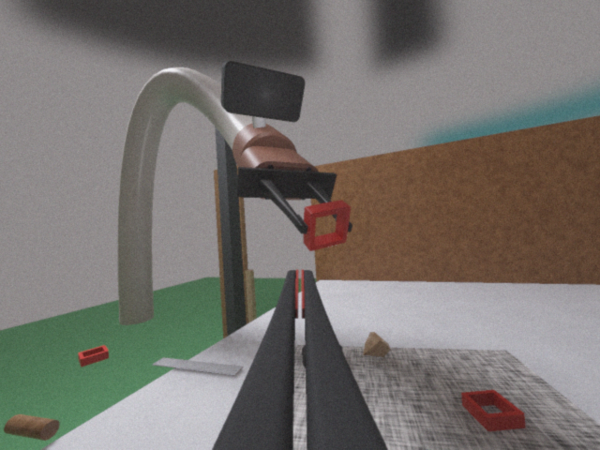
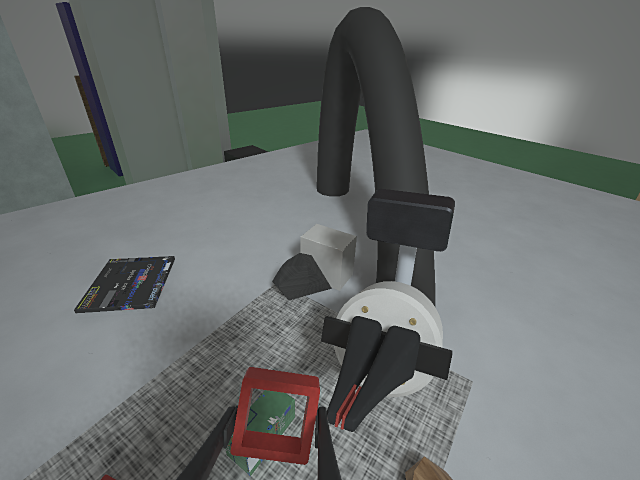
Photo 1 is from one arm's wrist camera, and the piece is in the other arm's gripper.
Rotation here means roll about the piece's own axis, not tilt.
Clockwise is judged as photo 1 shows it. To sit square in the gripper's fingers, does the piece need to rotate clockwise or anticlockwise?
Clockwise
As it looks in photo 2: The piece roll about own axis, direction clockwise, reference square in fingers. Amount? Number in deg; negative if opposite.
10
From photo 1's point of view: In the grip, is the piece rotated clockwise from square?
No
